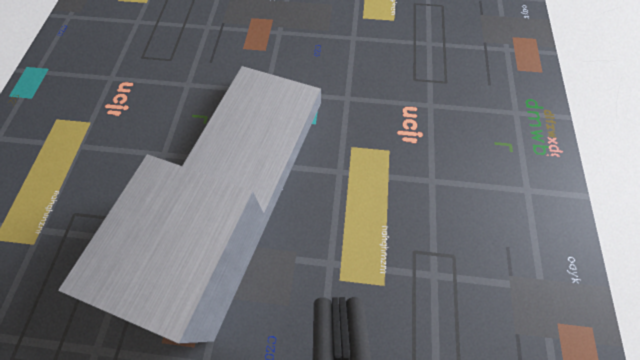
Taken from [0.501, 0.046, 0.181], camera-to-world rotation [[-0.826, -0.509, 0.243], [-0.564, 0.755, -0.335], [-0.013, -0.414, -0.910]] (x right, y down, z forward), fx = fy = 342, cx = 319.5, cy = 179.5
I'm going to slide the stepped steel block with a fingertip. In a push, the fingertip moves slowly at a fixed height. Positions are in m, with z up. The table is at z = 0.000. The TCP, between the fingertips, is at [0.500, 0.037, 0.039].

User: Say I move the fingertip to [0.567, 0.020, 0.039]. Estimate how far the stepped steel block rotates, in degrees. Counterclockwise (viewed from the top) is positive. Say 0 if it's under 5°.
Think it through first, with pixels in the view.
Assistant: The push goes from [338, 317] to [235, 192].
In the view, it goes mostly up.
The center of mass is at [206, 211]. Projected to the push's height, it's at [191, 195].
The push's line passes right of the center of mass.
Pushing up, right of the center of mass, turns it counterclockwise.
Answer: 14
